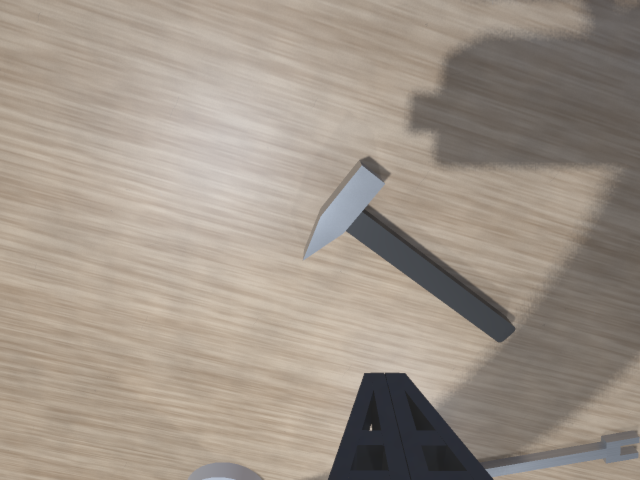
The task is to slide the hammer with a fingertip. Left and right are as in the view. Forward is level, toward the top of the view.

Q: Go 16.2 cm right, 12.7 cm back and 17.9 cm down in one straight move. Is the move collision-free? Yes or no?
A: Yes
